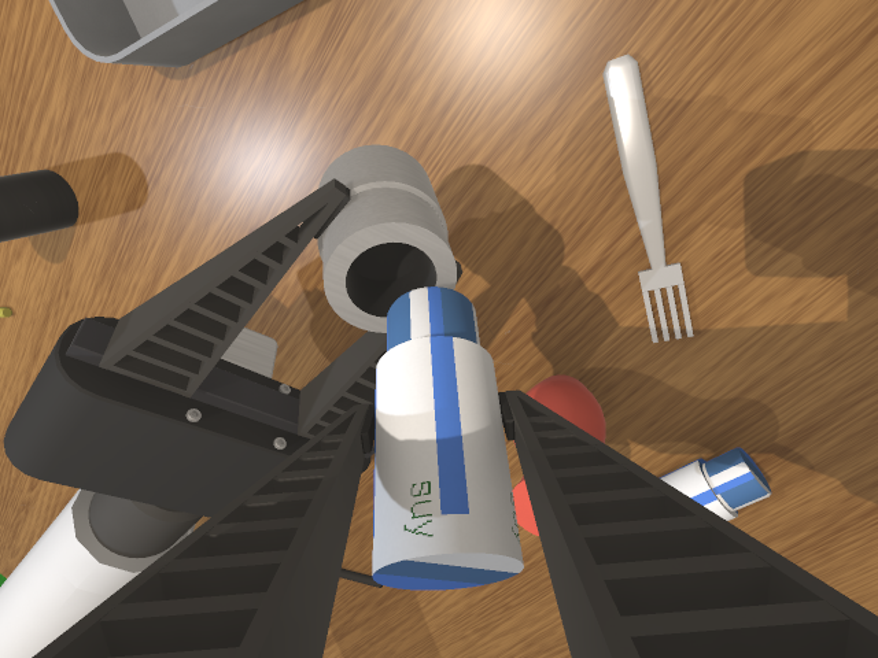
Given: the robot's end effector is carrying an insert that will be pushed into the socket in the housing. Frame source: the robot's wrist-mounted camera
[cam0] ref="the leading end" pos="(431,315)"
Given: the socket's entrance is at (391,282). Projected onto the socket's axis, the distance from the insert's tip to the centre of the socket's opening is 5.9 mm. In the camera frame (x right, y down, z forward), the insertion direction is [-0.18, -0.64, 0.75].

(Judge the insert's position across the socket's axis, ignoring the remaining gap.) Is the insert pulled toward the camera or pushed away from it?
pushed
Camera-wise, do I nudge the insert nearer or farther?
nearer
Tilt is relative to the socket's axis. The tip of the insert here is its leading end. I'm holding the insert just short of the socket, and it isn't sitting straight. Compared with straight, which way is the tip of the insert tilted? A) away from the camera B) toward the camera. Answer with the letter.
B
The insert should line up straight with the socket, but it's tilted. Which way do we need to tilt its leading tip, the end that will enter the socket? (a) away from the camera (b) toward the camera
a
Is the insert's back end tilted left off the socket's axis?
Yes
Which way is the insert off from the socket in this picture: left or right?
right
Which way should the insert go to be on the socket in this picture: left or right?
left
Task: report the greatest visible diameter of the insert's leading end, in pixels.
84
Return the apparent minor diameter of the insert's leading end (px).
53
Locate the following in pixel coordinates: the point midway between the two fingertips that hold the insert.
(437,406)
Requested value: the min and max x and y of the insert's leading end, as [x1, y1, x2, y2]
[389, 286, 473, 339]
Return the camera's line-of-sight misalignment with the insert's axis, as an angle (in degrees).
50.9
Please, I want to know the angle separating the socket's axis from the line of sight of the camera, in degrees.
35.6
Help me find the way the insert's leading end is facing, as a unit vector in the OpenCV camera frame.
[-0.06, -0.79, 0.61]
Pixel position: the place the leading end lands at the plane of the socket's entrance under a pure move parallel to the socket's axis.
(428,303)
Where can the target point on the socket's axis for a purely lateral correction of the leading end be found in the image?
(394,294)
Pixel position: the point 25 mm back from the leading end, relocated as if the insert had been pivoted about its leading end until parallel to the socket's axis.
(447,375)
